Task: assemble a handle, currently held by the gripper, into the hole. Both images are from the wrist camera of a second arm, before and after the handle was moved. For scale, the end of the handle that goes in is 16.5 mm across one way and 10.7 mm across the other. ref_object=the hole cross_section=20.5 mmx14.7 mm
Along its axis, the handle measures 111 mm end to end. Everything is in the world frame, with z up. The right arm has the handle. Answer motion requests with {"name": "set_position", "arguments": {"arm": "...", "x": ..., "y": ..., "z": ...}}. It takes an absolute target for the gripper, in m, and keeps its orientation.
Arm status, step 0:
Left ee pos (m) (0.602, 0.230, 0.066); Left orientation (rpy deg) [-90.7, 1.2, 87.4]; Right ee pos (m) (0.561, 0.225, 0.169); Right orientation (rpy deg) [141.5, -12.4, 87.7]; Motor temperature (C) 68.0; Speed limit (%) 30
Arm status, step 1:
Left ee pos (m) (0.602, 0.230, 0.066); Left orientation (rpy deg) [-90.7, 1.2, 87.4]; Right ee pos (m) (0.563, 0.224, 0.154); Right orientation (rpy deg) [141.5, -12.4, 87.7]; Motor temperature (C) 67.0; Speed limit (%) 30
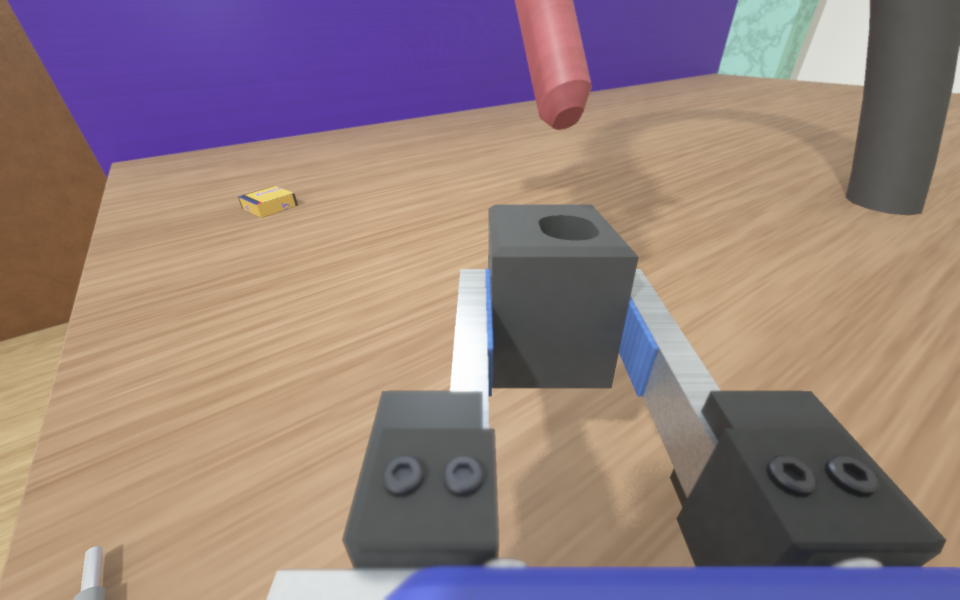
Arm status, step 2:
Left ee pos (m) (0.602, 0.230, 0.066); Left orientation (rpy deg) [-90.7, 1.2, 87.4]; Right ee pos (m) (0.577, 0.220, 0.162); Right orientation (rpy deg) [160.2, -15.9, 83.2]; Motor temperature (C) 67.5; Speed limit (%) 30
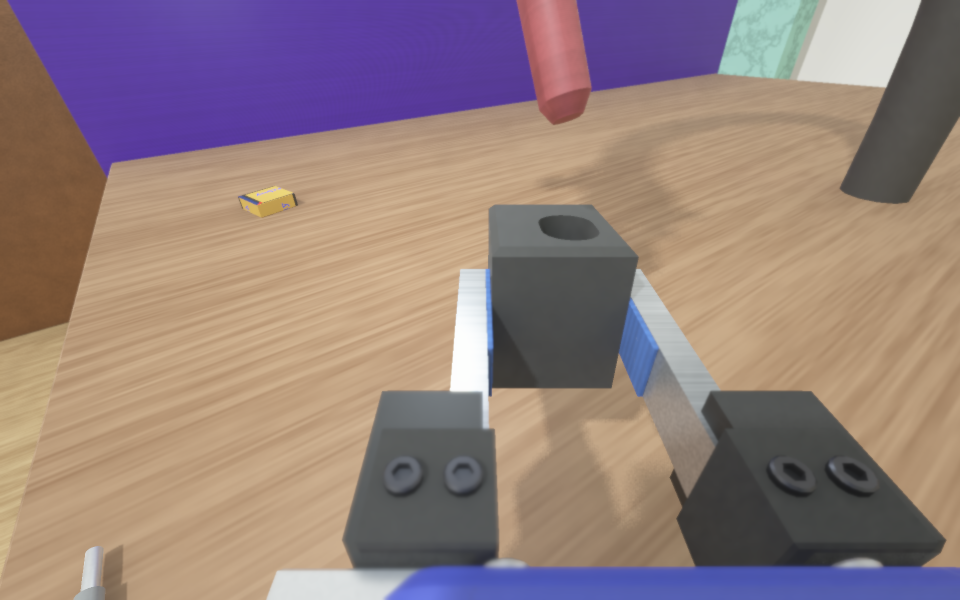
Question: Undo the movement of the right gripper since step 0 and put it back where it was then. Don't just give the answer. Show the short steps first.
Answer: Now at (0.577, 0.220, 0.162)
Move by (-0.016, 0.005, 0.007)
x: 0.577 - 0.016 = 0.561
y: 0.220 + 0.005 = 0.225
z: 0.162 + 0.007 = 0.169
So: {"name": "set_position", "arguments": {"arm": "right", "x": 0.561, "y": 0.225, "z": 0.169}}
